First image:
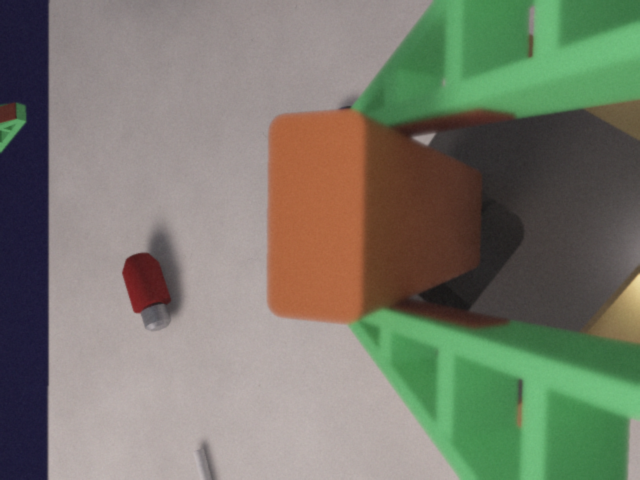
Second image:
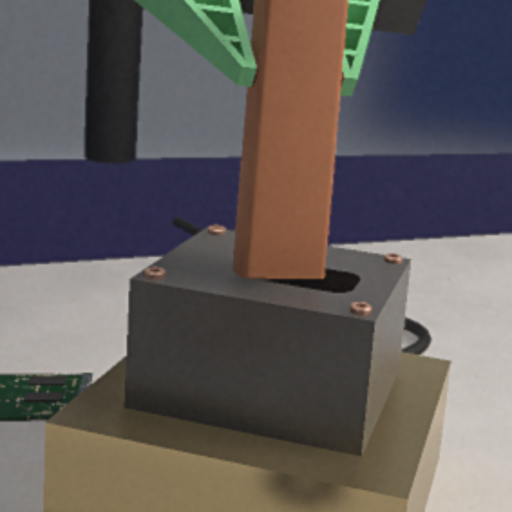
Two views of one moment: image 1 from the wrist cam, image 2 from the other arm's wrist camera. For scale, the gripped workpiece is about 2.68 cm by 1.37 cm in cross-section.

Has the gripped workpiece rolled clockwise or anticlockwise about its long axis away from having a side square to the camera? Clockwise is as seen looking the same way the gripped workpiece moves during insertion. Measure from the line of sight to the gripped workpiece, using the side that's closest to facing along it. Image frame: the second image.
Anticlockwise
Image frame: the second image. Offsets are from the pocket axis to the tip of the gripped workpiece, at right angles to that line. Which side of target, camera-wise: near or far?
Near.
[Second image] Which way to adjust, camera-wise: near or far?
Far.
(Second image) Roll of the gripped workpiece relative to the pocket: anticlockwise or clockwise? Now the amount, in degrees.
Anticlockwise, 35°
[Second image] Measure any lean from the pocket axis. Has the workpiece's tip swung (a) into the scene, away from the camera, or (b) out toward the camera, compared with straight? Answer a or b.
b
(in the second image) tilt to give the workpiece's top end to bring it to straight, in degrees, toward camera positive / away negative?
+9°
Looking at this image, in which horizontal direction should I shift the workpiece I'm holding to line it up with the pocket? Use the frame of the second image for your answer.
To the right.
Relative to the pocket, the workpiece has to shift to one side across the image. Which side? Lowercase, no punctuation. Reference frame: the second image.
right
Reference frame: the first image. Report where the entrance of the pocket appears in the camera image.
[462, 255]
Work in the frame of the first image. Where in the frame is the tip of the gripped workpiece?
[455, 219]
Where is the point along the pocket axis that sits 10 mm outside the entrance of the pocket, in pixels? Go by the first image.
[449, 254]
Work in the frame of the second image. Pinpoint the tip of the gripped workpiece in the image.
[278, 274]
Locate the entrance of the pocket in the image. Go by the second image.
[305, 276]
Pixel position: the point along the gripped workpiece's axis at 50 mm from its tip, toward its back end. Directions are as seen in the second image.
[291, 113]
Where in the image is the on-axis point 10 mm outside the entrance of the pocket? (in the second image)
[307, 245]
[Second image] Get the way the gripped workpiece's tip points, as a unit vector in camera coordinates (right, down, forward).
[-0.09, 0.99, 0.05]
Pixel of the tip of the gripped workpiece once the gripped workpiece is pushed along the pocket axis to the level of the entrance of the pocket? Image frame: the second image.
[277, 279]
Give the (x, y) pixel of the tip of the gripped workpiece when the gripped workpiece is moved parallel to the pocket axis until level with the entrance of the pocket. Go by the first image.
[457, 219]
